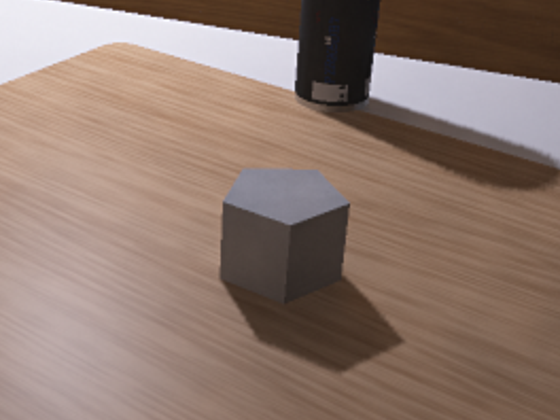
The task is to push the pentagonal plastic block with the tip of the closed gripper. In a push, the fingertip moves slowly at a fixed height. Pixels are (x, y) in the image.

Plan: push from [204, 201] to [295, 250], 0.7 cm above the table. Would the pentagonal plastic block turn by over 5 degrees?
Yes.
